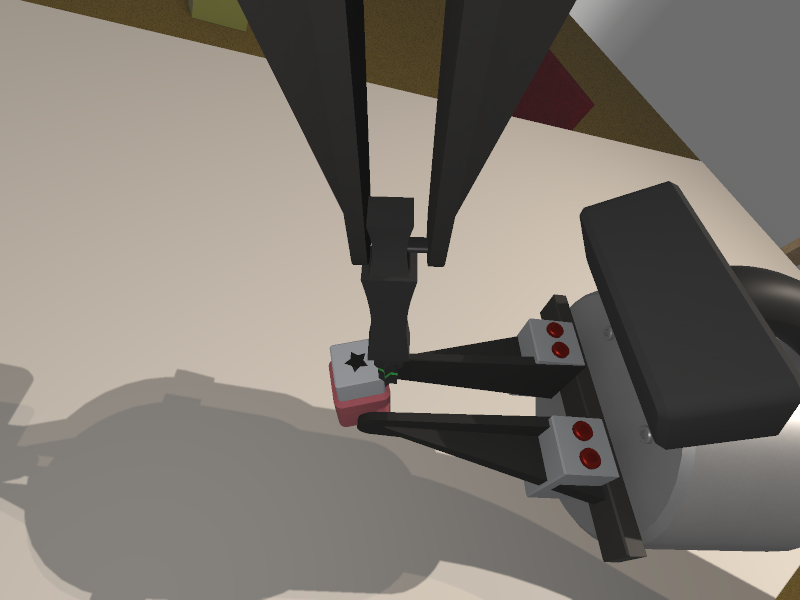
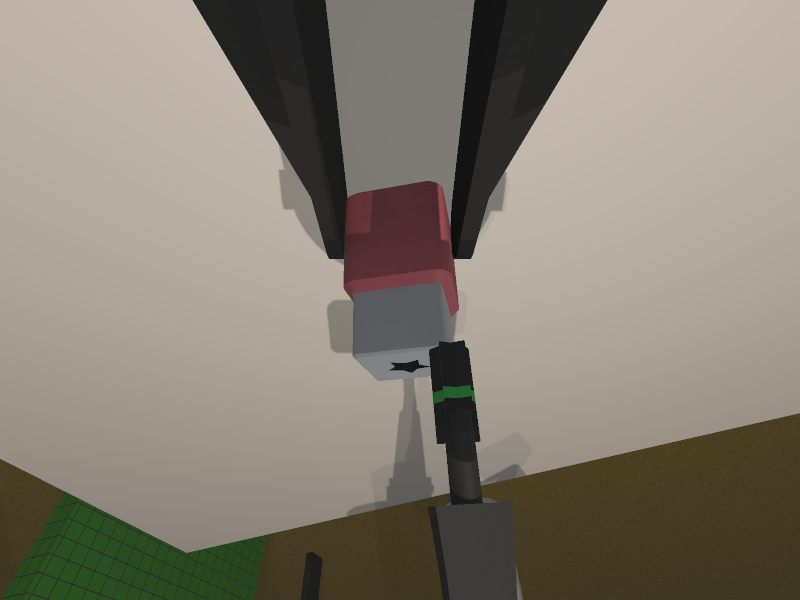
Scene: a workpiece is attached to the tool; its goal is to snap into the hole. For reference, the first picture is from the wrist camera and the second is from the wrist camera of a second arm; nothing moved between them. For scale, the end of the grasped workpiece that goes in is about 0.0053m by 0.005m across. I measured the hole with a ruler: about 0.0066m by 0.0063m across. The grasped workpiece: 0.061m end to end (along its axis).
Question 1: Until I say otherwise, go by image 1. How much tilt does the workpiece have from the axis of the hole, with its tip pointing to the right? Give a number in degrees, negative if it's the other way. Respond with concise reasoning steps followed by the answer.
Tip at (388, 378)
50 mm back along its center line: (389, 257)
If it were straight, that would be at (388, 254)
The difference has a component of 1.0 px to the right
At about 5.78 px/mm, that's 1.0 / 5.78 = 0.2 mm
Its back end leans asin(0.2 / 50) = 0° that way
Final answer: 0
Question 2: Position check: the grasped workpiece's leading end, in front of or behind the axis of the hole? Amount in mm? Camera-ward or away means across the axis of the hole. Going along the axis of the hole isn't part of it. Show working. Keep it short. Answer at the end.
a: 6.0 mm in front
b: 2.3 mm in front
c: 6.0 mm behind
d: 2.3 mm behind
Image 1: tip at (388, 378), hole at (356, 361)
Image 2: tip at (449, 346), hole at (407, 366)
Let g be the gap along the axis, d the offset away from image 1's camera, and s the offset to the right in image 1
s ≈ 8.4 mm
In image 1 it looks -5.8 mm out along the axis: 0.47 g + 0.88 d - 0.07 s = -5.8
In image 2 it looks -2.4 mm out along the axis: 0.96 g + 0.02 d - 0.29 s = -2.4
Solving: g = 0.2 mm, d = -6.0 mm
Final answer: a
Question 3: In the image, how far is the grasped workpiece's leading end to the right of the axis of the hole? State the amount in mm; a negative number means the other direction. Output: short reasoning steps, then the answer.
Tip at (388, 378), hole at (356, 361)
Gap along the axis ≈ 0.2 mm
Pushed straight in, it lands at (388, 378)
Its miss has a component of 30.7 px to the right
Scale that way ≈ 3.68 px/mm
Offset = 30.7 / 3.68 = 8.3 mm
Final answer: 8.3
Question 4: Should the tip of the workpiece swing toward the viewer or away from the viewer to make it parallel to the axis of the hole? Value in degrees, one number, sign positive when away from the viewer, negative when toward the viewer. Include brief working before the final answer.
Tip at (388, 378)
50 mm back along its center line: (389, 257)
If it were straight, that would be at (388, 254)
The difference has a component of 3.8 px toward the viewer
At about 4.37 px/mm, that's 3.8 / 4.37 = 0.9 mm
Its back end leans asin(0.9 / 50) = 1° that way, so its tip points away from the viewer
Final answer: -1
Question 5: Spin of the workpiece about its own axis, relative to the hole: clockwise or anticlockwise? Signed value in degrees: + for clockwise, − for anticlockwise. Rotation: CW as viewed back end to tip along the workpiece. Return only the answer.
13
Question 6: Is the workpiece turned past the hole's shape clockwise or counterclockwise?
clockwise
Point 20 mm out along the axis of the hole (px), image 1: (351, 322)
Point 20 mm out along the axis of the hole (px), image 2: (414, 518)
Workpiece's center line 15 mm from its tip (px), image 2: (463, 470)
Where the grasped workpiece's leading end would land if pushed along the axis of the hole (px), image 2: (449, 345)
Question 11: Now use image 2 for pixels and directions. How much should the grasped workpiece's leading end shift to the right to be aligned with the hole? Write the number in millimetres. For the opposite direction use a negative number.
-5.9
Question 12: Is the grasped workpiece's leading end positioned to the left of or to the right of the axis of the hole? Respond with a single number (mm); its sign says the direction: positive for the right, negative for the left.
5.9
